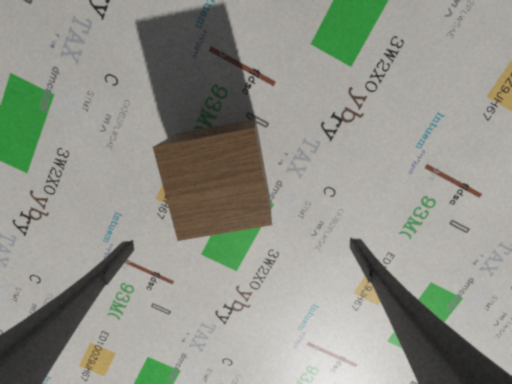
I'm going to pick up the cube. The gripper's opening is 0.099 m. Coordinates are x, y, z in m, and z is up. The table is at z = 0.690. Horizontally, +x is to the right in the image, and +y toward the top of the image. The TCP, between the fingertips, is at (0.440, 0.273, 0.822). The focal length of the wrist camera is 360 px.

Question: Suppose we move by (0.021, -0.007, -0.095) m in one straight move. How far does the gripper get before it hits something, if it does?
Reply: About 0.070 m

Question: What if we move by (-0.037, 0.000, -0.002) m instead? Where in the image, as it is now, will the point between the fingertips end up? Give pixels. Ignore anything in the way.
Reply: (162, 241)

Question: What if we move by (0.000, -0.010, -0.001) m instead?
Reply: (241, 261)

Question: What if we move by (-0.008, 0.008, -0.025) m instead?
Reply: (227, 208)

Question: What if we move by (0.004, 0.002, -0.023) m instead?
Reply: (251, 221)
